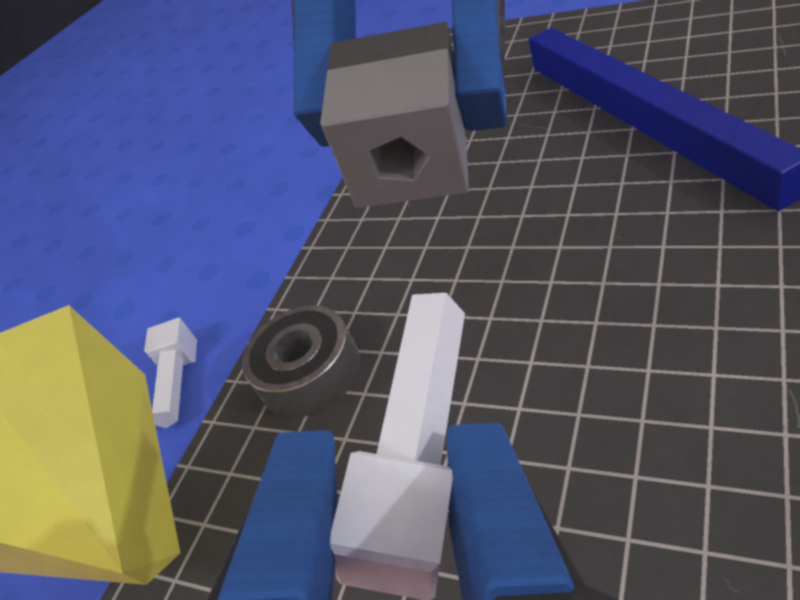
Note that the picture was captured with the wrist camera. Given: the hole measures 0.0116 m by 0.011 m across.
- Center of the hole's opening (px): (398, 161)
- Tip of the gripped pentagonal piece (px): (435, 309)
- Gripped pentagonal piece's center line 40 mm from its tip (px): (396, 512)
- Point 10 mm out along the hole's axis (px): (396, 198)
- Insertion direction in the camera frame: [0.02, -0.82, 0.57]
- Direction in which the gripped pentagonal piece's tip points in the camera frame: [0.18, -0.77, 0.62]

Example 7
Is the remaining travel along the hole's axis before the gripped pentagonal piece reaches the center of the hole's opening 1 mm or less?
No
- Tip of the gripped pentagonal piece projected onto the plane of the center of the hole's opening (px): (434, 202)

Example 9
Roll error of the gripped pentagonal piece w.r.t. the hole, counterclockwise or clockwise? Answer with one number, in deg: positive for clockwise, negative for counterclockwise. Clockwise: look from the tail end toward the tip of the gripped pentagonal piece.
13

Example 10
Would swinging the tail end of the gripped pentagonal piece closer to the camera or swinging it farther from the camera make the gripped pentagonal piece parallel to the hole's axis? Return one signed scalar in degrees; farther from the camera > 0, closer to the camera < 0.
4

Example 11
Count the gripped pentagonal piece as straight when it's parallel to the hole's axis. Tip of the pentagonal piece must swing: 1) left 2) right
1

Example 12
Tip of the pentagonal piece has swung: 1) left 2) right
2

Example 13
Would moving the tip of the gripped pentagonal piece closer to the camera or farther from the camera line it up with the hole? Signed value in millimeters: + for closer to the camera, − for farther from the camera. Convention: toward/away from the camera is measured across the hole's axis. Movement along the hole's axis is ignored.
11.8
